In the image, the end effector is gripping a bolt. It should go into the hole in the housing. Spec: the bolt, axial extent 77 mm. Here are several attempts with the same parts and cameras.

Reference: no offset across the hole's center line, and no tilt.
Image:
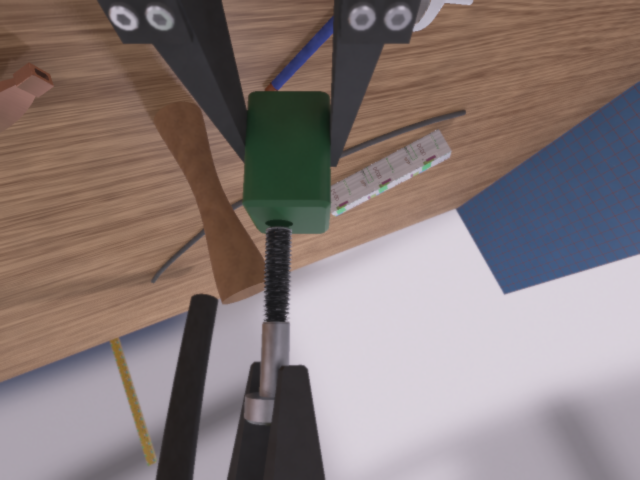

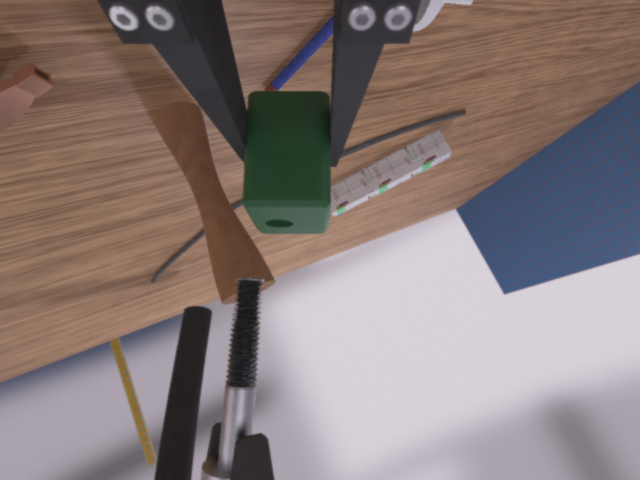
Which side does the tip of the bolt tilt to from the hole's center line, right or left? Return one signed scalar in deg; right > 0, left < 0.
2
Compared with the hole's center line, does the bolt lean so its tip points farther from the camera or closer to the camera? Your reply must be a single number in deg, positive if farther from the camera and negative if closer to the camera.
-5
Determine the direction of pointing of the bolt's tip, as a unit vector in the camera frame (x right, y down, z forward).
[0.05, -0.99, 0.16]

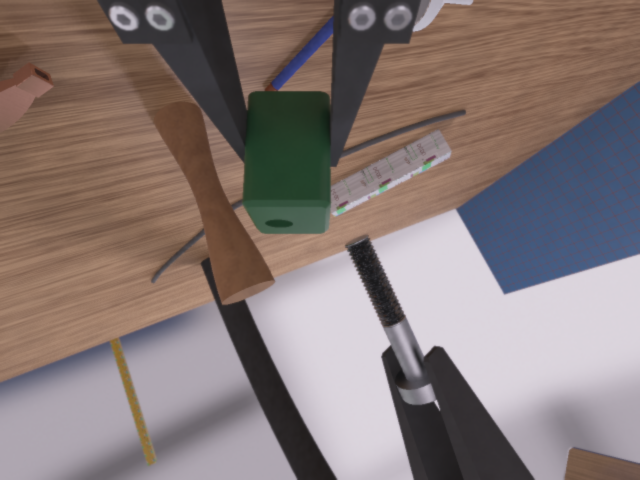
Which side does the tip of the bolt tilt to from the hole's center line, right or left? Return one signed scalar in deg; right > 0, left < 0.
-25
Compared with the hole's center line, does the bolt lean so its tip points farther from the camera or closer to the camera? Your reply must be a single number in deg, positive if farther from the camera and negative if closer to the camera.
-21
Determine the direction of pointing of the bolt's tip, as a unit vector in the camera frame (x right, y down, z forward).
[-0.43, -0.90, -0.11]

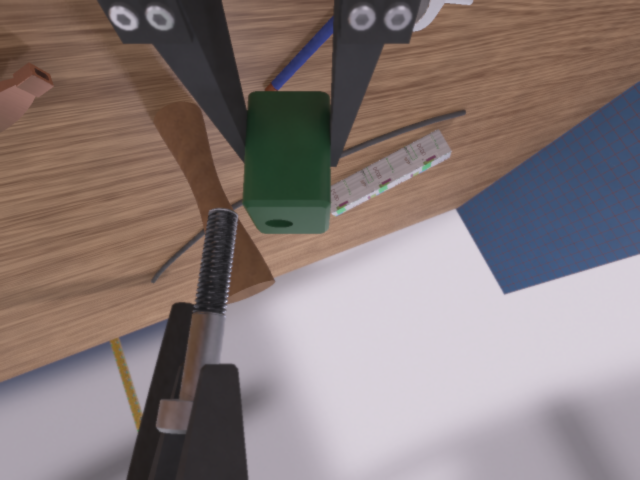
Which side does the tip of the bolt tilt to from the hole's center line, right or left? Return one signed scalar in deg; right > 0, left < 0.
3
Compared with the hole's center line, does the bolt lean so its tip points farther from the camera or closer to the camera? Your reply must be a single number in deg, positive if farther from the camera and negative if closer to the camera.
7
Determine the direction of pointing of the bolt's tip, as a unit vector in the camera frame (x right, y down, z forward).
[0.03, -0.93, 0.37]

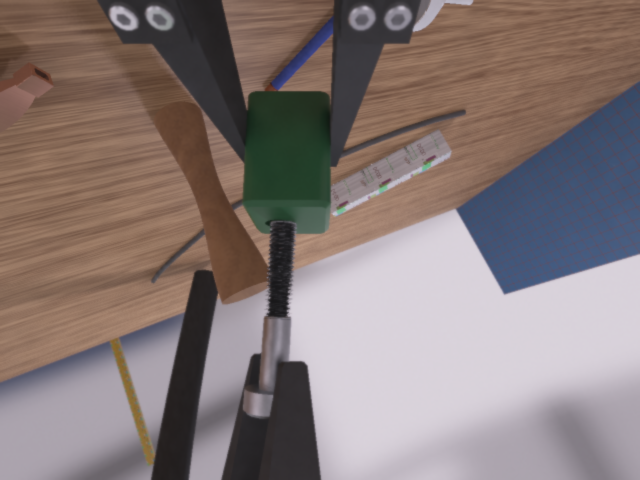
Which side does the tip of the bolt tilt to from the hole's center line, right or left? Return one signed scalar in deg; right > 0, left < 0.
2
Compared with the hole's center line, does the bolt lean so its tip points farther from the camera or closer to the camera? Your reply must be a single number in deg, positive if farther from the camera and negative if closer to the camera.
-4
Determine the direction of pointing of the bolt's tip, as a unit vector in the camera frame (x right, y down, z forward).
[0.04, -0.98, 0.18]

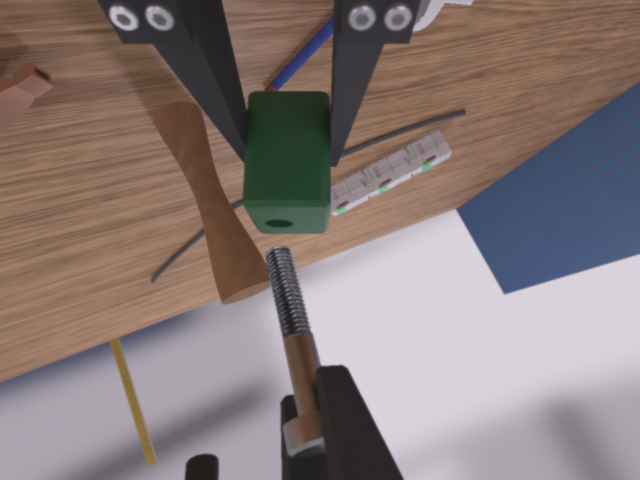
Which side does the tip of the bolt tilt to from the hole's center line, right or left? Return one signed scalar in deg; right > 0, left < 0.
-12
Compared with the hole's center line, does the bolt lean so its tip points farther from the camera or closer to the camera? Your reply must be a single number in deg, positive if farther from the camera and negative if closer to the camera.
25
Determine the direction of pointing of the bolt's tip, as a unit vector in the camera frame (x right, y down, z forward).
[-0.25, -0.77, 0.59]

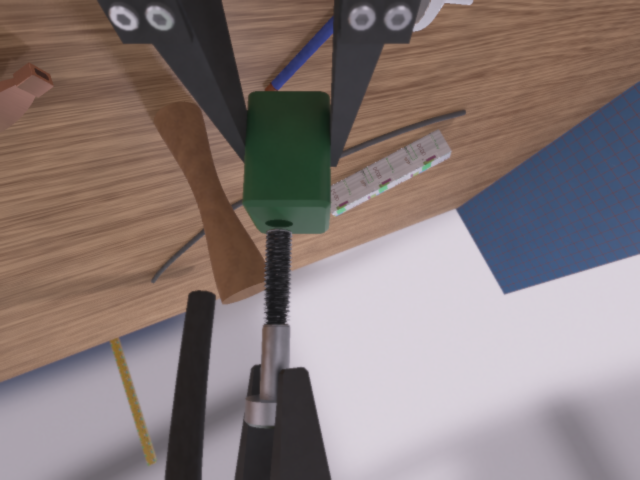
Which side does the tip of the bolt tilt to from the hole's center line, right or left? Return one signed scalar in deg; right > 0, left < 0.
0
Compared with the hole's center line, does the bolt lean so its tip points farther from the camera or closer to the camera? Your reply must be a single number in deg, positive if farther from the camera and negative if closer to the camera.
0
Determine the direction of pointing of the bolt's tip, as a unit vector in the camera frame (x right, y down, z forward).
[0.00, -0.97, 0.25]

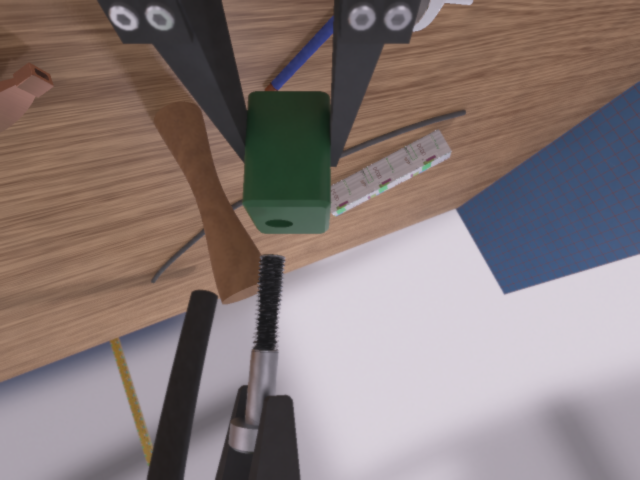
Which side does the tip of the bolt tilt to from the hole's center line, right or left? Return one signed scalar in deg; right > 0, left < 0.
3
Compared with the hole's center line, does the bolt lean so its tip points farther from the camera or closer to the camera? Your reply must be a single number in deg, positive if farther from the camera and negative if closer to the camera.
-2
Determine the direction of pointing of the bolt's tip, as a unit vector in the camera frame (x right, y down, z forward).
[0.05, -0.97, 0.23]
